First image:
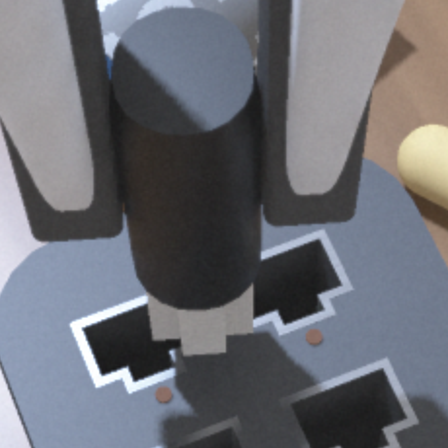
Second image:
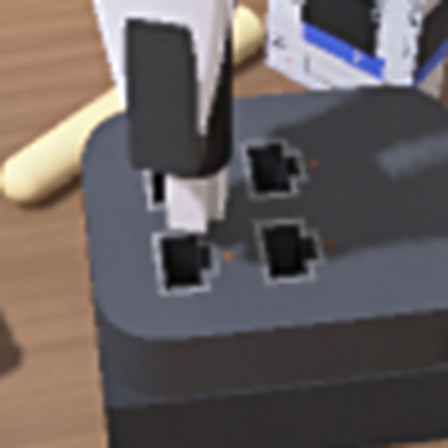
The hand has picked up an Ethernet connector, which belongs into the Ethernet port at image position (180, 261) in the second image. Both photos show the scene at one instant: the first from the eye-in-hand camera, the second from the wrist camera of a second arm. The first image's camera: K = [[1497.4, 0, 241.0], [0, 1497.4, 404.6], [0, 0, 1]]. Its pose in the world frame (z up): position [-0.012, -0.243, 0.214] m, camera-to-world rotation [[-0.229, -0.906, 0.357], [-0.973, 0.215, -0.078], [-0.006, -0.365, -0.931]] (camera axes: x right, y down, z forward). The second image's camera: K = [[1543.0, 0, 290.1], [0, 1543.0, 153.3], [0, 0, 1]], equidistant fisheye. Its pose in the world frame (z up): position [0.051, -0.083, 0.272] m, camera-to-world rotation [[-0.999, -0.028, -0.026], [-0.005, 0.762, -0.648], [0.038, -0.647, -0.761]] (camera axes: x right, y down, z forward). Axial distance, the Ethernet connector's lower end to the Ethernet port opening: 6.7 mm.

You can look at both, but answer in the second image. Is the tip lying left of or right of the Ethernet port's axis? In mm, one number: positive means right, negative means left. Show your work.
Tip at [192, 205], Ethernet port at [180, 261]
Gap along the axis ≈ 6.7 mm
Pushed straight in, it lands at [193, 227]
Its miss has a component of 13.3 px right
Scale that way ≈ 5.52 px/mm
Offset = 13.3 / 5.52 = 2.4 mm
Answer: 2.4

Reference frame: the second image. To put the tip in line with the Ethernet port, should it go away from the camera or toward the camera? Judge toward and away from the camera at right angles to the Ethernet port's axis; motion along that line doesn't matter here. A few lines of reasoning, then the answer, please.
The second image: tip at [192, 205], Ethernet port at [180, 261]
The first image: tip at [201, 311], Ethernet port at [137, 334]
Let g be the gap along the axis, d the offset away from the second image's camera, and s the offset to the right in the second image
s ≈ 2.4 mm
In the second image it looks 10.0 mm out along the axis: 0.59 g + 0.81 d - 0.01 s = 10.0
In the first image it looks 7.8 mm across the axis (right is positive): 0.99 d + 0.12 s = 7.8
Solving: g = 6.6 mm, d = 7.6 mm
Answer: Toward

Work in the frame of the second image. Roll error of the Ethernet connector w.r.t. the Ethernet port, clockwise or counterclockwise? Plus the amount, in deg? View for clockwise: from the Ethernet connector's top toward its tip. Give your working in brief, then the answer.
Across its tip, its midline runs from [168, 201] to [217, 208]
Matched to the Ethernet port, that would run from [168, 207] to [217, 202]
So it's rolled about 18° clockwise
Answer: Clockwise, 18 deg

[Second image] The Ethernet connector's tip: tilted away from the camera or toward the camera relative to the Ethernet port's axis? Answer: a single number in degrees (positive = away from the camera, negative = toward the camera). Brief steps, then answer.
If it were straight, the Ethernet connector would be seen about 38° from end-on
It's seen about 38° from end-on
Its top leans 38 - 38 = 0°
Answer: 0
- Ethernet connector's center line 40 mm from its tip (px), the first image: [186, 123]
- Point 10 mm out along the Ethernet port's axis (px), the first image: [131, 299]
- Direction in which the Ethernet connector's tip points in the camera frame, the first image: [0.01, 0.38, 0.93]
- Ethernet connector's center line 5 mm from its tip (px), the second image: [192, 187]
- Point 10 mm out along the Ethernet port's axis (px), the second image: [179, 227]
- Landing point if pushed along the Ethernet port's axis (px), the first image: [203, 335]
